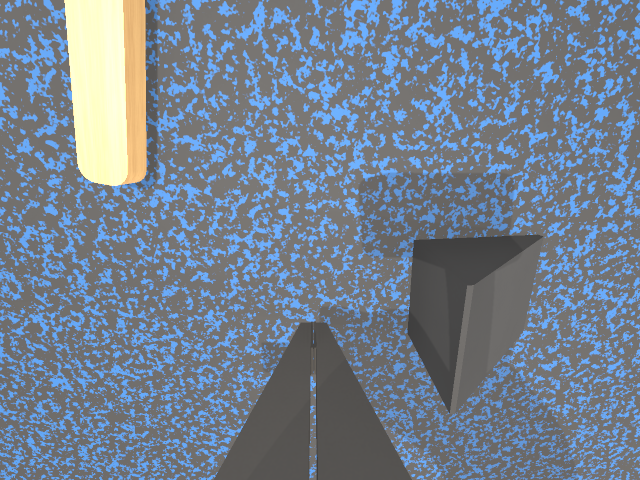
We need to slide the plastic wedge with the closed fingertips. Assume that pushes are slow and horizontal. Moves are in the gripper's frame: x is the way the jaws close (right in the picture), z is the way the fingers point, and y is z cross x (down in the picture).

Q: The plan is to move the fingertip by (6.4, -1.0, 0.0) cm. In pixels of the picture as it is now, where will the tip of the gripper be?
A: (468, 312)

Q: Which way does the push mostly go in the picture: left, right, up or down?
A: right

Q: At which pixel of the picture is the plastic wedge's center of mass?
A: (469, 304)

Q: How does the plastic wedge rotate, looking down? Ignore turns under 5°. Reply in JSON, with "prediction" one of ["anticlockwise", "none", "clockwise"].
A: {"prediction": "none"}

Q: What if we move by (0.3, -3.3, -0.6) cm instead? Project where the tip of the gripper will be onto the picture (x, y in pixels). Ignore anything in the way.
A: (321, 268)

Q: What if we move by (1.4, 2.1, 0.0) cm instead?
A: (344, 371)
